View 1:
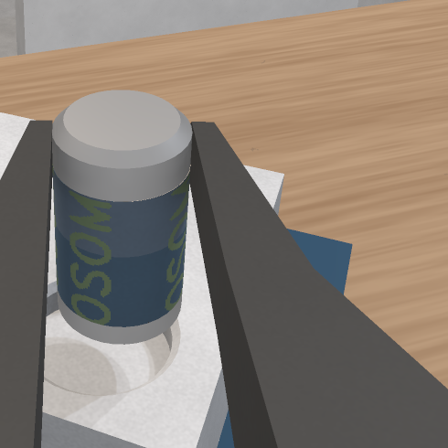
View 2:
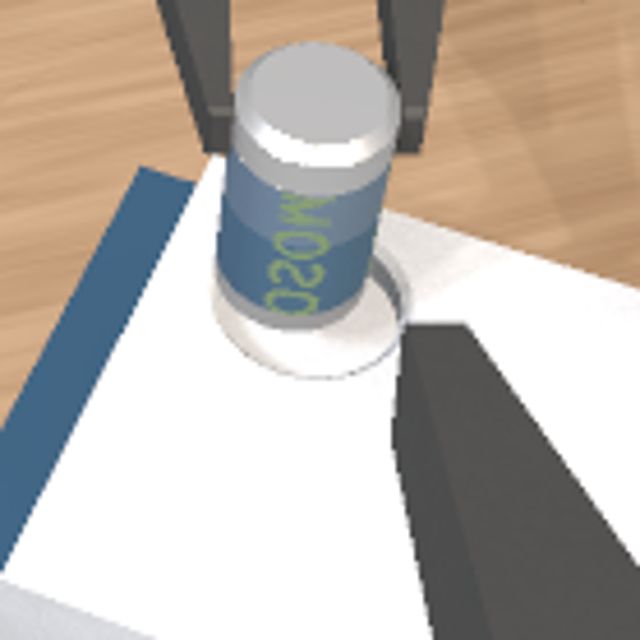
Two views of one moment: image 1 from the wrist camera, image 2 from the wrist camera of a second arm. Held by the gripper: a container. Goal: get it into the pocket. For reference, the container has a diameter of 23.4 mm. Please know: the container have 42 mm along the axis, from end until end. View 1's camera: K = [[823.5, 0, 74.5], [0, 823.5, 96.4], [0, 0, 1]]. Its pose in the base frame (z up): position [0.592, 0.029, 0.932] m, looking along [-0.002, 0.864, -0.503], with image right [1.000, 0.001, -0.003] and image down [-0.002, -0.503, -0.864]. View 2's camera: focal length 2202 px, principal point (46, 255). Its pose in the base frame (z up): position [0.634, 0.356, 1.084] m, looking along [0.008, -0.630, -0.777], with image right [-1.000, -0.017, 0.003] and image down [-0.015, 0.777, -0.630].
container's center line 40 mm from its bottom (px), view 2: (318, 101)
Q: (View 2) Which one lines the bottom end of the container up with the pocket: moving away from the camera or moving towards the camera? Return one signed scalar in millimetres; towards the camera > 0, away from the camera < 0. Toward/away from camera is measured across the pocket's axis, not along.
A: -1
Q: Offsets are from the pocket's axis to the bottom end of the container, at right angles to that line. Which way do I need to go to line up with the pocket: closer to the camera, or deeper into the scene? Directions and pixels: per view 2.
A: Deeper into the scene.
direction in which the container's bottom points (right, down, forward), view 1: [0.02, 0.87, 0.49]
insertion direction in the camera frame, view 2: [0.00, 0.63, 0.78]
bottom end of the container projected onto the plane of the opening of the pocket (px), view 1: (118, 326)
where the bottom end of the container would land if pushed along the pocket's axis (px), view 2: (285, 299)
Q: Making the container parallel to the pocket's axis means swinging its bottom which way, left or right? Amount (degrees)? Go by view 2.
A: right, 1°
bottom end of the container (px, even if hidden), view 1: (119, 305)
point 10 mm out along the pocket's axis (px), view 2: (317, 256)
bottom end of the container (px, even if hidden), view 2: (288, 278)
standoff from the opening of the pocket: 5 mm
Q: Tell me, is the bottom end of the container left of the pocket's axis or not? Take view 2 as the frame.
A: yes
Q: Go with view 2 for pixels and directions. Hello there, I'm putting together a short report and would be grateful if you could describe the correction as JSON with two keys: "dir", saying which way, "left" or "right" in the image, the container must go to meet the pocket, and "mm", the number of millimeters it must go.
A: {"dir": "right", "mm": 4}
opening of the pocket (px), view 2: (311, 296)
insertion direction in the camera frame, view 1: [0.00, 0.86, 0.50]
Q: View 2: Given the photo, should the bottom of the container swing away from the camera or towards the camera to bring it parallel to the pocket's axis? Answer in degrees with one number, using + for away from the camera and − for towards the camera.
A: 0
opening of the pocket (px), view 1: (98, 329)
